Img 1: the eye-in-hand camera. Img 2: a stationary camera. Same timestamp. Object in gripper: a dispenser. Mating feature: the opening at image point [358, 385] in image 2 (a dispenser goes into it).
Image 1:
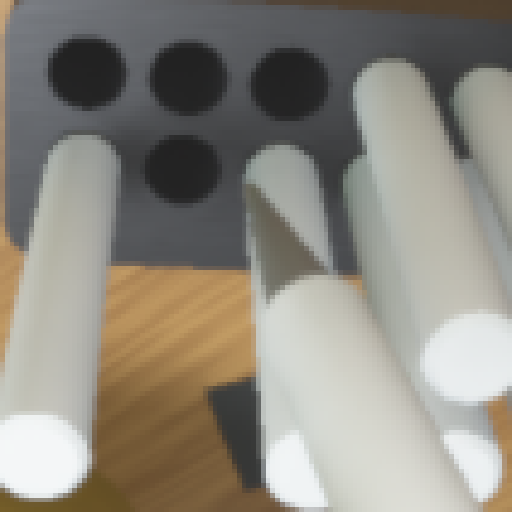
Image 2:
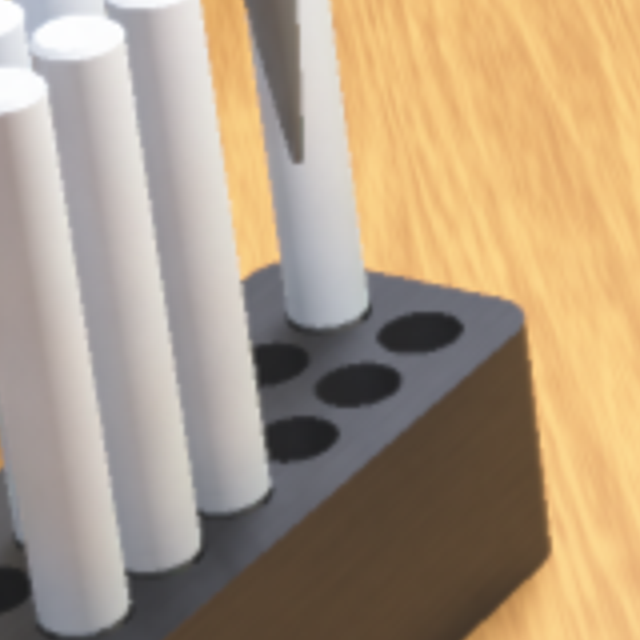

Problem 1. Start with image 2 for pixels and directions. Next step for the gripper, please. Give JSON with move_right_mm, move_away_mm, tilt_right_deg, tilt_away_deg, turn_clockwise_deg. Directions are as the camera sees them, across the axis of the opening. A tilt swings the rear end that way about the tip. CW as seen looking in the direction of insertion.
{"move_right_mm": 3.9, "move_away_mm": 6.8, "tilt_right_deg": 1, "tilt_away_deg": 9, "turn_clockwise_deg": 0}

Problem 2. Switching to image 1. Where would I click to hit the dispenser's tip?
(250,188)

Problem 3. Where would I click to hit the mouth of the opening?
(188,78)

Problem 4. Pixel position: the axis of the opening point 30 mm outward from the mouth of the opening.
(187,162)

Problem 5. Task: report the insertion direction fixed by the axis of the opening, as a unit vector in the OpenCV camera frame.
[-0.04, -0.50, 0.86]

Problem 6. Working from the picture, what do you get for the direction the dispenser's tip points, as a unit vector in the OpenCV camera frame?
[-0.19, -0.43, 0.88]

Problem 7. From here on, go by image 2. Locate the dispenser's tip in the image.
(298,160)

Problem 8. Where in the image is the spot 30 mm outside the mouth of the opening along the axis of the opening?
(332,192)

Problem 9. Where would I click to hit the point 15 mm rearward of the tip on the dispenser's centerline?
(282,68)

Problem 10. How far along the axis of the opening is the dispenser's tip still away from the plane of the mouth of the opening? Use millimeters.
39 mm

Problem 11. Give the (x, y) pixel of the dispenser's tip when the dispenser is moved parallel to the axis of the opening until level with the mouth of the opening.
(332,414)

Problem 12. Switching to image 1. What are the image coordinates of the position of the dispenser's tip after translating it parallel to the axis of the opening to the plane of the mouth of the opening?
(241,74)

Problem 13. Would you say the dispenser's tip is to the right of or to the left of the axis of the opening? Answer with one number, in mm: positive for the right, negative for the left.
8

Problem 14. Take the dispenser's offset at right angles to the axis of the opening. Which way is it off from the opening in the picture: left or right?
Right
